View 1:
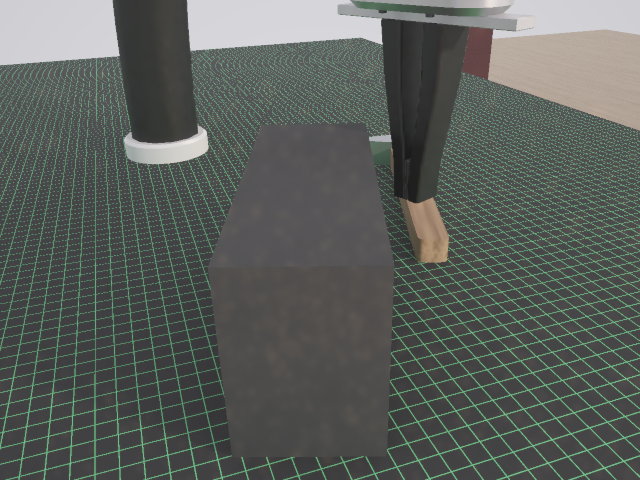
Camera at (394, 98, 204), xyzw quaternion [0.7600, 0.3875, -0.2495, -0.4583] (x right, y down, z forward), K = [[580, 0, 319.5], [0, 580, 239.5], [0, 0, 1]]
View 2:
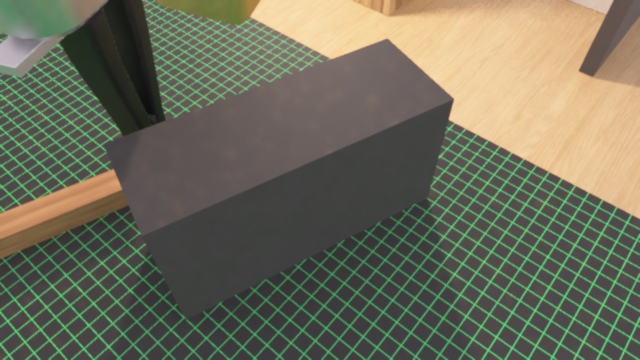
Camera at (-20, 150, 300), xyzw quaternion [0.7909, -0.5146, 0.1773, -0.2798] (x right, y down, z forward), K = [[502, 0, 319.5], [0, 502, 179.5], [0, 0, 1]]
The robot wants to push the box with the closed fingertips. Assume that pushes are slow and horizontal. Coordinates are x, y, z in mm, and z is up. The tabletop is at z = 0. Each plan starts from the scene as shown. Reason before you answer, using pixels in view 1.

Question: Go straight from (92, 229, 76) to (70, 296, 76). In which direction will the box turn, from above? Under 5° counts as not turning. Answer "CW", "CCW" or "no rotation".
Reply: Center of mass: (311, 258)
Path: (212, 187) to (288, 155)
Looking along the push, its line passes 72 mm left of the center of mass.
Pushing on the left turns it clockwise.
Answer: CW

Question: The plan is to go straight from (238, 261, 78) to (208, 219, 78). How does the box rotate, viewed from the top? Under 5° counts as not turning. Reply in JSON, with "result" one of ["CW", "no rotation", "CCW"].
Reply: Center of mass: (311, 258)
Path: (424, 264) to (307, 266)
Looking along the push, its line passes 59 mm left of the center of mass.
Pushing on the left turns it clockwise.
Answer: {"result": "CW"}

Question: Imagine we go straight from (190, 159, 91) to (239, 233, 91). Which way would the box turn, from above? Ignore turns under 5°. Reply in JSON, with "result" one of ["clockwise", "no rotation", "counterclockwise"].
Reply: Center of mass: (311, 258)
Path: (158, 263) to (378, 256)
Looking along the push, its line passes 78 mm right of the center of mass.
Pushing on the right turns it counterclockwise.
Answer: {"result": "counterclockwise"}
